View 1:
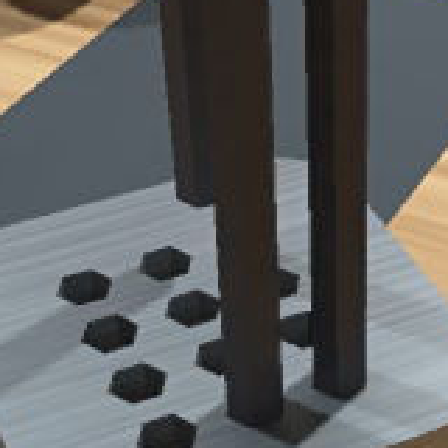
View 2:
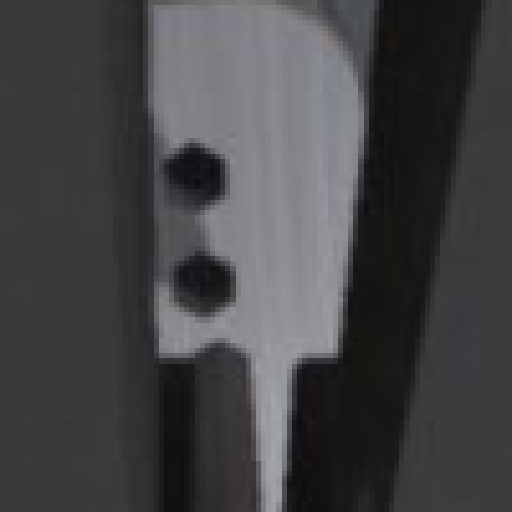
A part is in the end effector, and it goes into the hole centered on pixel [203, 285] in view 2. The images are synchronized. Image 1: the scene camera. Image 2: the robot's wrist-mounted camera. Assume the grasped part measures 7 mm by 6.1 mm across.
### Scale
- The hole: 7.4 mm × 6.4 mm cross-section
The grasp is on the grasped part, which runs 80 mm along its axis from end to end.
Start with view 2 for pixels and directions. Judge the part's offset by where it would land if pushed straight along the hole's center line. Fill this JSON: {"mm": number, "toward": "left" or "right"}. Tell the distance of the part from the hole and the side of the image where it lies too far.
{"mm": 1.9, "toward": "right"}
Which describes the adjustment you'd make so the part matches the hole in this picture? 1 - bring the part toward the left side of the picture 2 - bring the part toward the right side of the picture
1
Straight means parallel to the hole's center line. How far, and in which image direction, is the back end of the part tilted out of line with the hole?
2° to the right
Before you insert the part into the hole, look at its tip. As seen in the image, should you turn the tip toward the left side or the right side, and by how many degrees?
The right side, 2 degrees
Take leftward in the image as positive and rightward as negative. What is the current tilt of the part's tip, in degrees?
2°
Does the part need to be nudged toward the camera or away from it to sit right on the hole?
Toward it
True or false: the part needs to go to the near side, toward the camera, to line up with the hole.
True
